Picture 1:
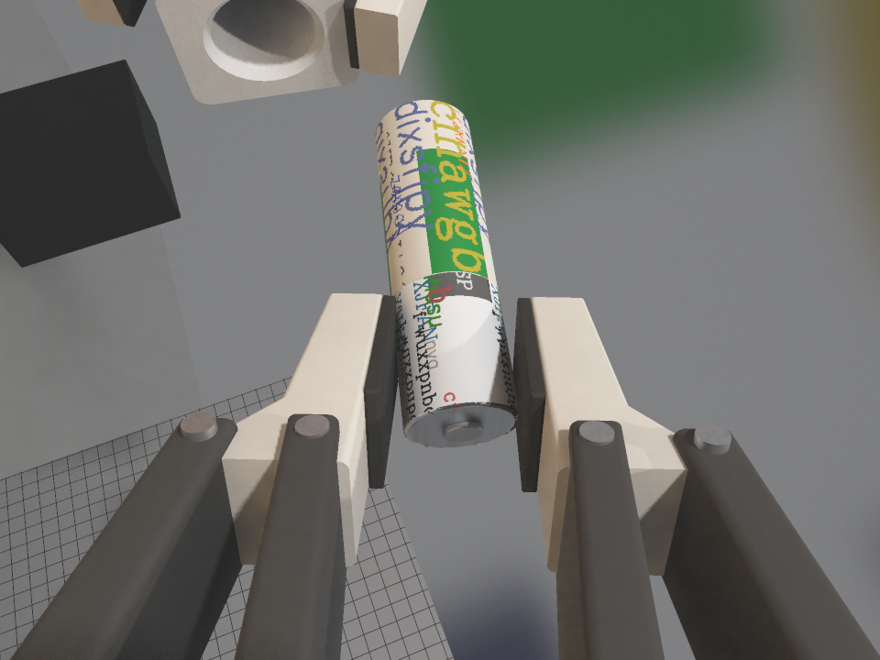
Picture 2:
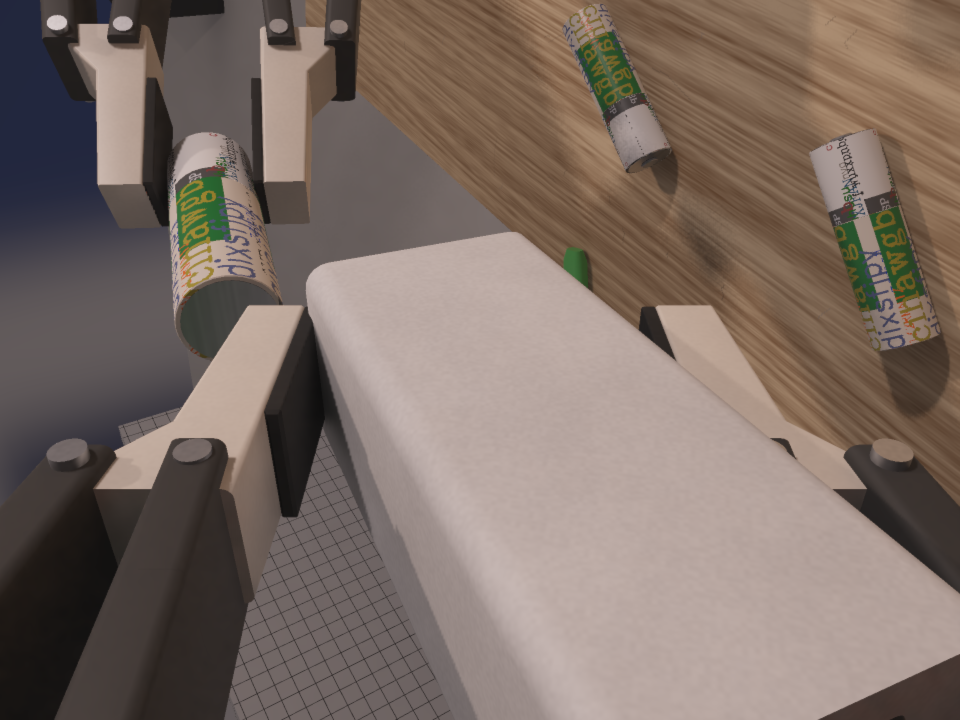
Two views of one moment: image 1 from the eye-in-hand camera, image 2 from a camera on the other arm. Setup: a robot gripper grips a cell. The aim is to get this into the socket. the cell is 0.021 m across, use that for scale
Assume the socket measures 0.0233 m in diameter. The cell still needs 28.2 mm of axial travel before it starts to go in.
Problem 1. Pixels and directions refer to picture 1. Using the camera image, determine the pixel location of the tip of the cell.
x=422, y=134
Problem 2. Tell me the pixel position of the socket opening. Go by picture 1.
x=265, y=39
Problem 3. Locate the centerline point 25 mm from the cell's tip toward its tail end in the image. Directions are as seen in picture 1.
x=434, y=224
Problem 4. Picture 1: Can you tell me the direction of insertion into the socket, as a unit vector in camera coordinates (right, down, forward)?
[-0.20, -0.91, 0.36]
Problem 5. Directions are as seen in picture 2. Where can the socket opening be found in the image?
x=426, y=334
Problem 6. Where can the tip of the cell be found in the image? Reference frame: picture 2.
x=231, y=321
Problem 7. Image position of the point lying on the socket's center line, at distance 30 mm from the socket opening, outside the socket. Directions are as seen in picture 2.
x=376, y=268
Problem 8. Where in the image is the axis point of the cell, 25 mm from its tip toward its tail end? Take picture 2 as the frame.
x=222, y=257
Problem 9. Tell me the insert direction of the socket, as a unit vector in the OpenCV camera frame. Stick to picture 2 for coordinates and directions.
[0.40, 0.48, -0.78]
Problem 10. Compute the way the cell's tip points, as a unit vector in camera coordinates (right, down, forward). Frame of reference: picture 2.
[0.31, 0.60, -0.74]
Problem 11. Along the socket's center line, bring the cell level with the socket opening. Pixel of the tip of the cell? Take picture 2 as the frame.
x=257, y=395
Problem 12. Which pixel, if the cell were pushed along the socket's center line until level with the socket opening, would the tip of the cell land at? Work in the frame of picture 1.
x=398, y=36
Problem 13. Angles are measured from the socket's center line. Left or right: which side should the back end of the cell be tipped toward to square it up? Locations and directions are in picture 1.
Right
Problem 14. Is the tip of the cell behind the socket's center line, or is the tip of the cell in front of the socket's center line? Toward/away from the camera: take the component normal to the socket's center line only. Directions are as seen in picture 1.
Behind
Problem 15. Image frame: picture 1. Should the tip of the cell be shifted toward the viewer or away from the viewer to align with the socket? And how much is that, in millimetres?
6.3 mm toward
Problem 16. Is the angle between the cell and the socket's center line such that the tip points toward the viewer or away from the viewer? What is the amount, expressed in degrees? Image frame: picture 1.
7° away
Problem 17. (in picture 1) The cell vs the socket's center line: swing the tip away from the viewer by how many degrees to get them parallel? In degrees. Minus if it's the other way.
-7
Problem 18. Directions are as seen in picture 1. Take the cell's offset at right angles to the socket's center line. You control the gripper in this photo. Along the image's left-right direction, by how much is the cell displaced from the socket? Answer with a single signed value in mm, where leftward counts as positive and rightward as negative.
-30.3 mm
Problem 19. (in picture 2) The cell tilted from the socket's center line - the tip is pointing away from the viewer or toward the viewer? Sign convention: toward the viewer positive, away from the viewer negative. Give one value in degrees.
-5
